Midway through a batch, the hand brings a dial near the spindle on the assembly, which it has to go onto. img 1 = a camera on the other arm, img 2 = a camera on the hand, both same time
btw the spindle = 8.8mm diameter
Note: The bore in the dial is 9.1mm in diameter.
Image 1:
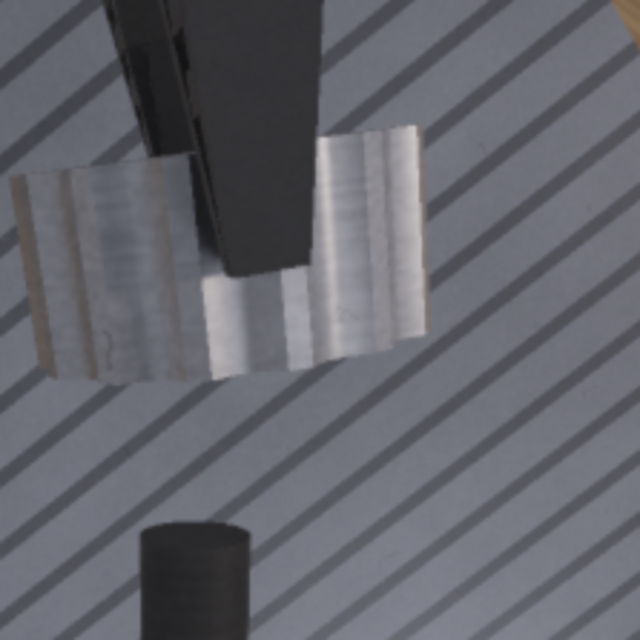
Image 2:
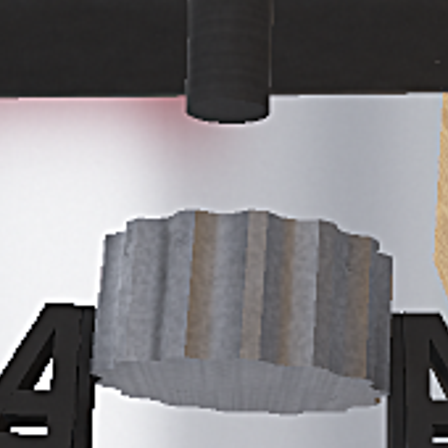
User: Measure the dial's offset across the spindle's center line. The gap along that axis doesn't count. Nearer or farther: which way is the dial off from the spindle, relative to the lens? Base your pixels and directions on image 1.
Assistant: Farther
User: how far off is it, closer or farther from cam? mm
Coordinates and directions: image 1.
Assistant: farther, 2.7 mm
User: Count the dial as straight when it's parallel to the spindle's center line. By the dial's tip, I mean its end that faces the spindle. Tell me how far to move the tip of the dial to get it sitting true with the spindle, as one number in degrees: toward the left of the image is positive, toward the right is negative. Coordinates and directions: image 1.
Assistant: 7°
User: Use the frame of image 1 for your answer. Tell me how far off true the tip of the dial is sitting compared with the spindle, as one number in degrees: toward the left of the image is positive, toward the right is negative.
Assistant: -7°
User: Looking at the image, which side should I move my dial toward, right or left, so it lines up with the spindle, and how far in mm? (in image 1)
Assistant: Left, 2.8 mm
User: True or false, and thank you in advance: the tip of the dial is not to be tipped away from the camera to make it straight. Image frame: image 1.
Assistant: True
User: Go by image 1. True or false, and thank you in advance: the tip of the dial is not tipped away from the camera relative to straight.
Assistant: False
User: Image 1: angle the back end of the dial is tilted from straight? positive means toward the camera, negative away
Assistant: +3°
